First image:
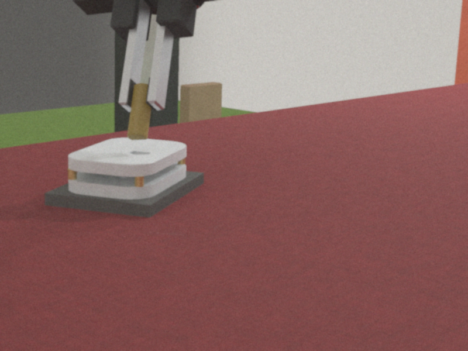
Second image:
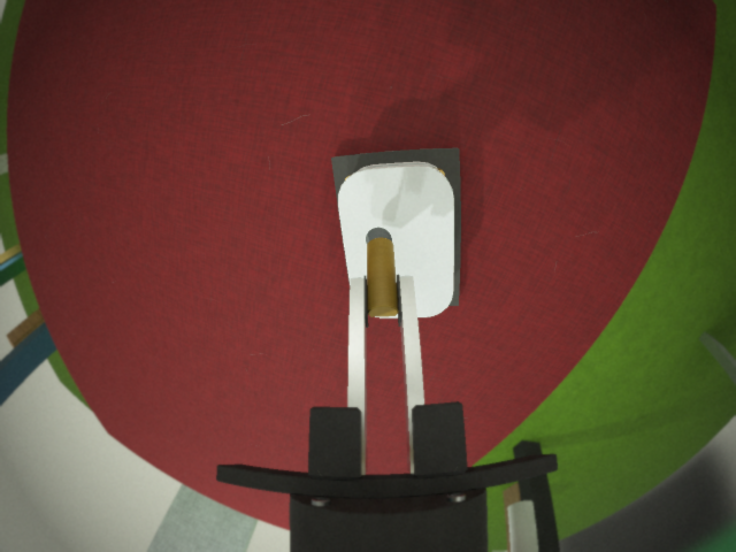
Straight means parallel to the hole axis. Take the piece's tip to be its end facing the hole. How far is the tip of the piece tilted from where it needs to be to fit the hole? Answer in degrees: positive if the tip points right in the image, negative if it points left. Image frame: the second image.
-16°
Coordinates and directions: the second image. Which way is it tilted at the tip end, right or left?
left
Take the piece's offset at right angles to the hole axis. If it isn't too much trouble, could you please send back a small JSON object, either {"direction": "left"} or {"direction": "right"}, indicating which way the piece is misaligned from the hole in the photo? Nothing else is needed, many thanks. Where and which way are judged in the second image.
{"direction": "right"}
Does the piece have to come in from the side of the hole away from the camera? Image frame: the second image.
No
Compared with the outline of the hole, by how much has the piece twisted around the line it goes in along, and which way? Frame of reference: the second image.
Clockwise, 5°.
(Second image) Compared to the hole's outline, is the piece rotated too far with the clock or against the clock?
with
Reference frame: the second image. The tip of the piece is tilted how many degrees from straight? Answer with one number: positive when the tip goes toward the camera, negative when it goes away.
+27°
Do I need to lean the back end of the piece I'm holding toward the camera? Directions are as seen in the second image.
Yes.
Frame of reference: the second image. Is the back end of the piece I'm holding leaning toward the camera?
No.
